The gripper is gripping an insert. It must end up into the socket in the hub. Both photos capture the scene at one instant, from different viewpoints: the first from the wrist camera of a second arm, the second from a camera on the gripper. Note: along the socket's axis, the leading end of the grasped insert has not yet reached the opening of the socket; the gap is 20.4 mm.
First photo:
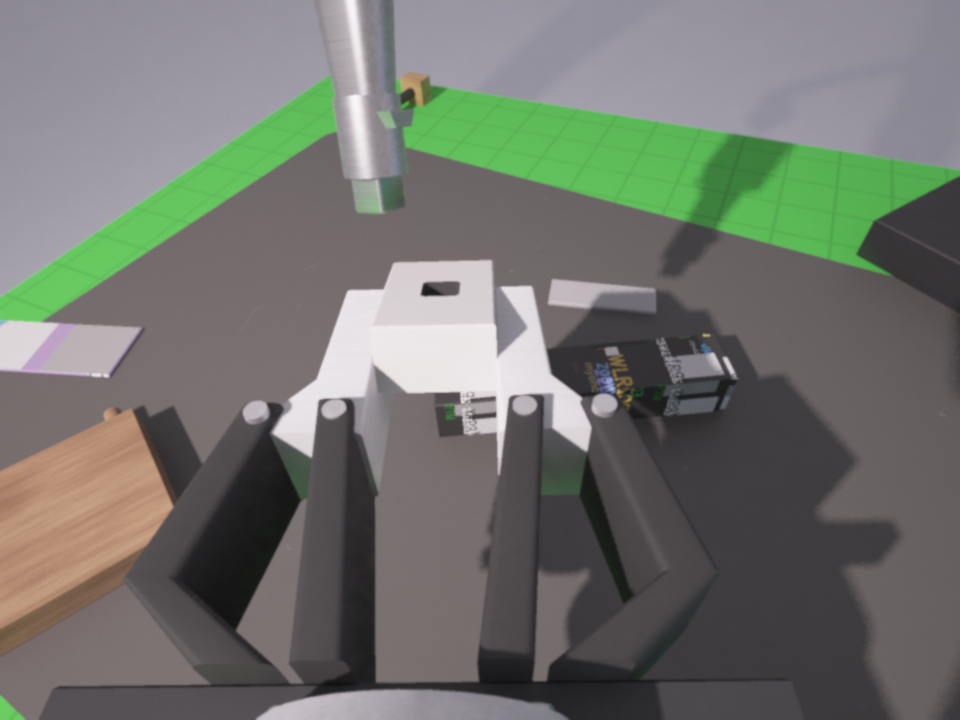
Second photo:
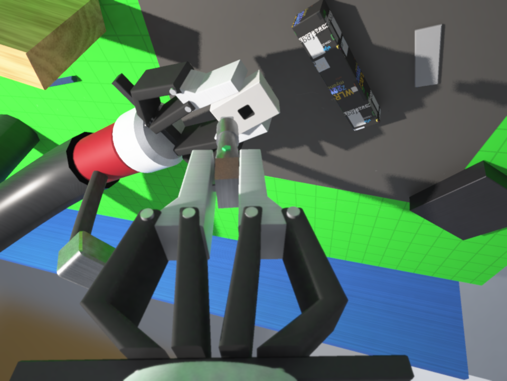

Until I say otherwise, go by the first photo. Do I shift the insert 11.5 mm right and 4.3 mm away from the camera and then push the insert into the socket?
Not yet. Swing the insert's rear end 7 degrees towards the camera, pivoting on its tip. Roll it 32 degrees counterclockwise, as seen from its rear end. Then make that move, and push it straight in.
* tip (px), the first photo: (380, 210)
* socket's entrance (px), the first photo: (440, 288)
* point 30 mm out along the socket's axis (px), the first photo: (431, 155)
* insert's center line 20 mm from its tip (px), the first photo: (367, 105)
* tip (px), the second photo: (227, 122)
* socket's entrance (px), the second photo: (246, 112)
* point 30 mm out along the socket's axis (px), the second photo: (245, 140)
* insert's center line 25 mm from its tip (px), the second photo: (227, 144)
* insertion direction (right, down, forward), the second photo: [0.00, -0.72, 0.69]
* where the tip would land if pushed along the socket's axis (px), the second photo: (229, 104)
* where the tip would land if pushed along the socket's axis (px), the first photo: (391, 299)
